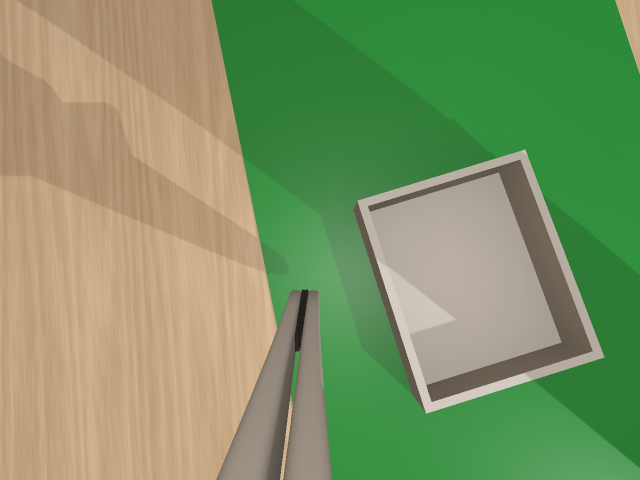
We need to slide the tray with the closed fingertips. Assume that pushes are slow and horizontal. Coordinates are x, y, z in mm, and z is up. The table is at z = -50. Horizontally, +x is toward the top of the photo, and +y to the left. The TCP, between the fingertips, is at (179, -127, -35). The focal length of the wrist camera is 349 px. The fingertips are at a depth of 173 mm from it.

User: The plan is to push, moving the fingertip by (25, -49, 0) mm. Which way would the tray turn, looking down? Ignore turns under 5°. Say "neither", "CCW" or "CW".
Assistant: CW

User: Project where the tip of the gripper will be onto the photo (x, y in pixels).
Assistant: (403, 246)

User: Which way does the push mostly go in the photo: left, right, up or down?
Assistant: right

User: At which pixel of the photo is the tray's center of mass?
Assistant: (463, 276)

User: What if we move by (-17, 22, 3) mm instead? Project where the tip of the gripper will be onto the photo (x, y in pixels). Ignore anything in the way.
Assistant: (259, 330)

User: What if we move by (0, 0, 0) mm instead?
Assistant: (304, 295)

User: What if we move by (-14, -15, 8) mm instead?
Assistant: (335, 327)

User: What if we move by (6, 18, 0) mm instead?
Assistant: (269, 284)
